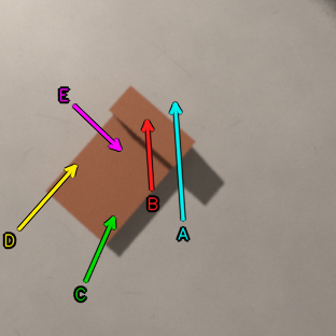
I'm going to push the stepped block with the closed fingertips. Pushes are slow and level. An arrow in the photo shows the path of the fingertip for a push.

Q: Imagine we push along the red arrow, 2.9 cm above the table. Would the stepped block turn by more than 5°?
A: Yes.
